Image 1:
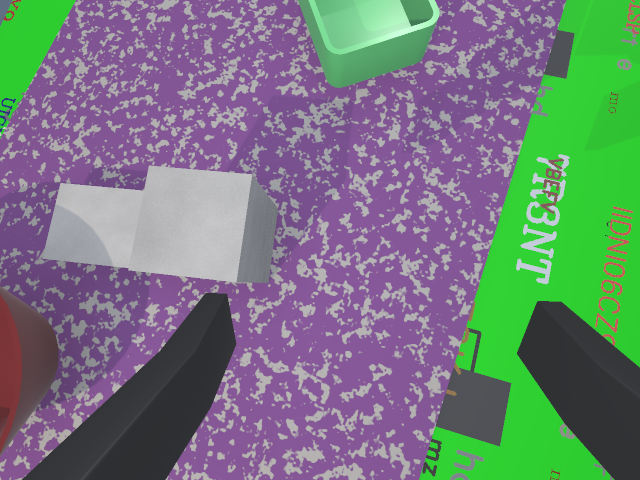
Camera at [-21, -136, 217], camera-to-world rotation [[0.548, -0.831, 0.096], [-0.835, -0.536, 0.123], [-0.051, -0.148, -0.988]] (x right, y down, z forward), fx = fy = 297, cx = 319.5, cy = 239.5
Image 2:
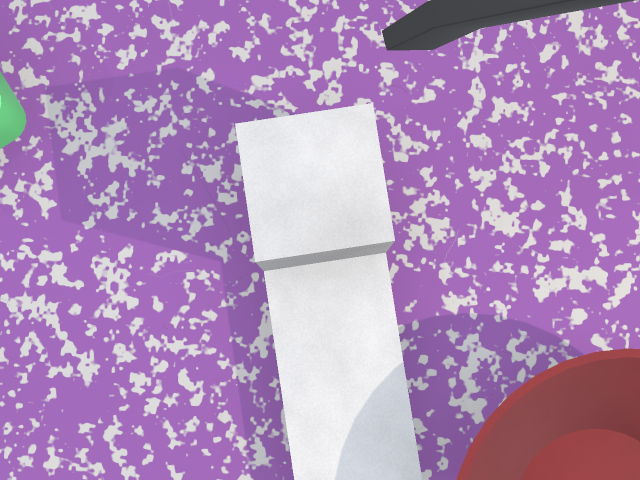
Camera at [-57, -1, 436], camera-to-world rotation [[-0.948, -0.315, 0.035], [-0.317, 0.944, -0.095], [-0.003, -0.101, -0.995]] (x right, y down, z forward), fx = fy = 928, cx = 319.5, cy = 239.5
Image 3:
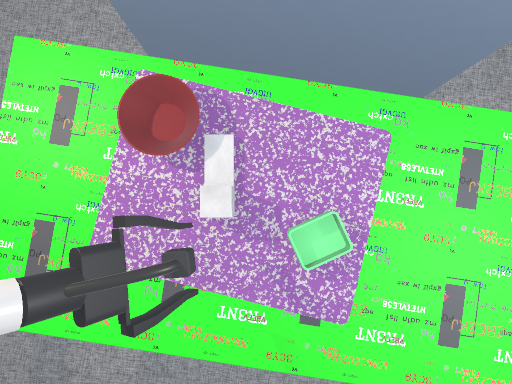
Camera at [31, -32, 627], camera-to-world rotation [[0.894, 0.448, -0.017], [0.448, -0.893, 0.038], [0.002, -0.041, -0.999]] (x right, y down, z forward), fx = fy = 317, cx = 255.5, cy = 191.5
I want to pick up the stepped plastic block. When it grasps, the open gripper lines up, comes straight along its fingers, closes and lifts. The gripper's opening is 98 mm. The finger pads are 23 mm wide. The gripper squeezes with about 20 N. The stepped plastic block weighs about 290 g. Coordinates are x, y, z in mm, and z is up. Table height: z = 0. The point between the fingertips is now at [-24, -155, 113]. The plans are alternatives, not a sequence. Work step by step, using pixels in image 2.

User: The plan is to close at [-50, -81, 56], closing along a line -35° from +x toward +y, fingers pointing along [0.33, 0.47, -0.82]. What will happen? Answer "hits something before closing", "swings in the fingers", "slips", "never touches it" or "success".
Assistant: Open fingertips: [299, 53] and [441, 238]
Their height above the table: 56 mm
Way in: clear.
The fingers overlap it by 18 mm from their tips.
They meet a corner or a slope.
That's too steep for friction to hold.
Answer: slips

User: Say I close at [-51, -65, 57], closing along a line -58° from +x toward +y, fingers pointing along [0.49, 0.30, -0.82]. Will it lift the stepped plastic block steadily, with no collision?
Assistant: Open fingertips: [331, 68] and [387, 296]
Their height above the table: 57 mm
Way in: clear.
The fingers overlap it by 18 mm from their tips.
Width at the pads: 57 mm
Once gripped, the pads press on it head-on.
Weight: about 290 g
Center of mass: [323, 252]
The pads can hold that.
Answer: Yes

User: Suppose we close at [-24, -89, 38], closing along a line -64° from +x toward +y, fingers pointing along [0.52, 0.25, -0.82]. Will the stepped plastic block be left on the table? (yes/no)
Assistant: Open fingertips: [301, 9] and [330, 228]
Their height above the table: 38 mm
Way in: a finger hits the stepped plastic block at [392, 229].
Answer: yes

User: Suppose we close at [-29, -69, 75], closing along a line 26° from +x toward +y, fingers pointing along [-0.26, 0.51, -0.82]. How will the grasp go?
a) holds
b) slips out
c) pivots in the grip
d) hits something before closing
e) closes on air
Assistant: Open fingertips: [187, 163] and [433, 129]
Their height above the table: 75 mm
Way in: clear.
The fingers overlap it by 3 mm from their tips.
Width at the pads: 55 mm
Once gripped, the pads press on it head-on.
Weight: about 290 g
Center of mass: [323, 252]
The pads can hold that.
Answer: a
